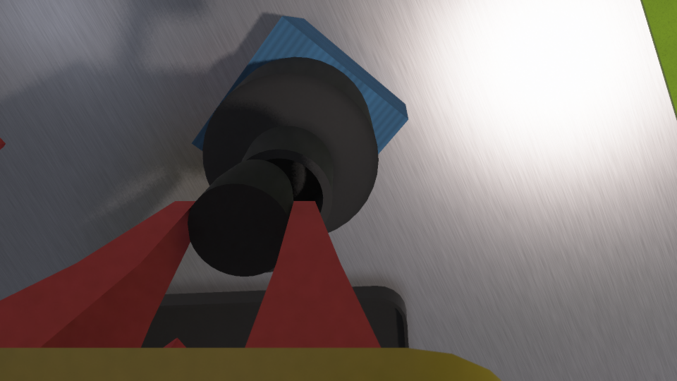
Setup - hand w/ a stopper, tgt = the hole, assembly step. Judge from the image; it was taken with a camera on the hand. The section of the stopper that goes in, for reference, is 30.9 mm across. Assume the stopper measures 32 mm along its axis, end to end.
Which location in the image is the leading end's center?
x=258, y=192
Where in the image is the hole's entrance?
x=280, y=198
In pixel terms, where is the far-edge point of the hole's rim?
x=268, y=234
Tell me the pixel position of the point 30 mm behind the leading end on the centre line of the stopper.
x=240, y=229
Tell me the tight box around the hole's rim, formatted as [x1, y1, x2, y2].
[238, 158, 323, 236]
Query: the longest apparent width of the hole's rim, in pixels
85 px
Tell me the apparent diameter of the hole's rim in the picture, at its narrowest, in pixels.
77 px
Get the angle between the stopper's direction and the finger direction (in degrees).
3 degrees
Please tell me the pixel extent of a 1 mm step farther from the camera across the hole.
2.4
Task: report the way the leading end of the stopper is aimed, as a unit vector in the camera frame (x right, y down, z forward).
[0.04, -0.39, 0.92]
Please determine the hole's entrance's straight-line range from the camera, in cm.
19.0 cm
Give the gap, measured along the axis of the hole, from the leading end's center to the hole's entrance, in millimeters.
1.8 mm
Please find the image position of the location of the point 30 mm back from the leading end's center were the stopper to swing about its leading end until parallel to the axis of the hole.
x=243, y=228
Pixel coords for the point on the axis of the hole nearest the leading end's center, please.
x=280, y=200
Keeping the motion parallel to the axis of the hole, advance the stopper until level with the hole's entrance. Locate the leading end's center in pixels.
x=258, y=190
